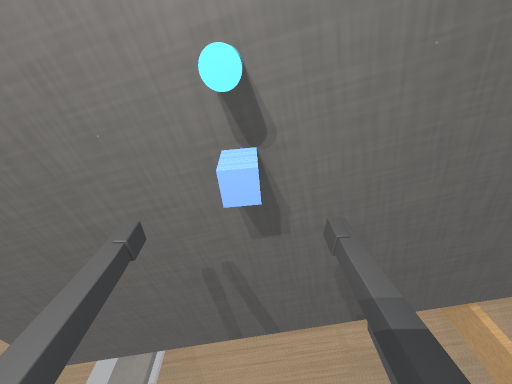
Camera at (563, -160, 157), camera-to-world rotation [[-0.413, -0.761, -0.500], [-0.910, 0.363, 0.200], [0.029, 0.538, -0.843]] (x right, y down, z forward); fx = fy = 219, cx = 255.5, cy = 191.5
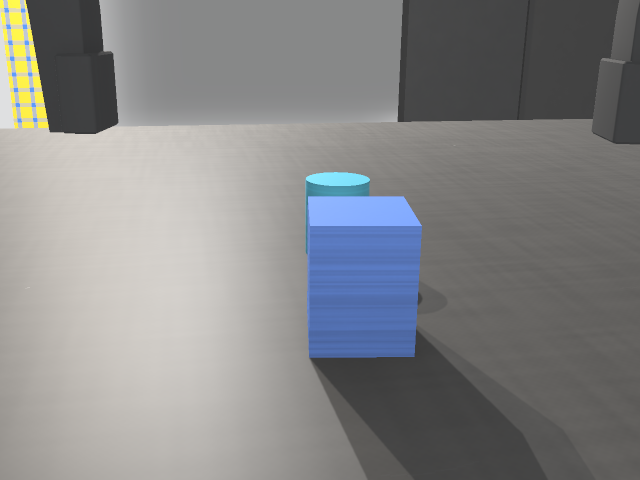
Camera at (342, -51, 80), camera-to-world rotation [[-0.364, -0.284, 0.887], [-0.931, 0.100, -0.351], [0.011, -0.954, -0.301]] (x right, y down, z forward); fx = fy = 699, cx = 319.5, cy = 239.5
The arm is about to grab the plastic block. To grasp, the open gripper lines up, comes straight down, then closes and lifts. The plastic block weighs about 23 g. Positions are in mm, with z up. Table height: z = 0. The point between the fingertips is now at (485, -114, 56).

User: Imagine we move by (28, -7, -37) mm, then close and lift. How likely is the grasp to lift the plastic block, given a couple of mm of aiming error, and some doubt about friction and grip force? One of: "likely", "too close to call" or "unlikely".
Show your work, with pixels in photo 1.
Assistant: Open fingertips: (146, 161) and (308, 159)
Their height above the table: 19 mm
Way in: clear.
The fingers overlap it by 15 mm from their tips.
Width at the pads: 26 mm
Once gripped, the pads press on it about 5° from head-on.
Weight: about 23 g
Center of mass: (240, 176), 13 mm horizontally from the middle of where it's gripped
The pads can hold that.
Answer: likely

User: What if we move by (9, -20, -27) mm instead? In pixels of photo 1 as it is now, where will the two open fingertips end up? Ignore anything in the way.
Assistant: (176, 183) and (338, 180)

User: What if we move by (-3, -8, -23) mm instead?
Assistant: (169, 206) and (327, 203)

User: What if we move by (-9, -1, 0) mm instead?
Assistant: (155, 239) and (330, 235)
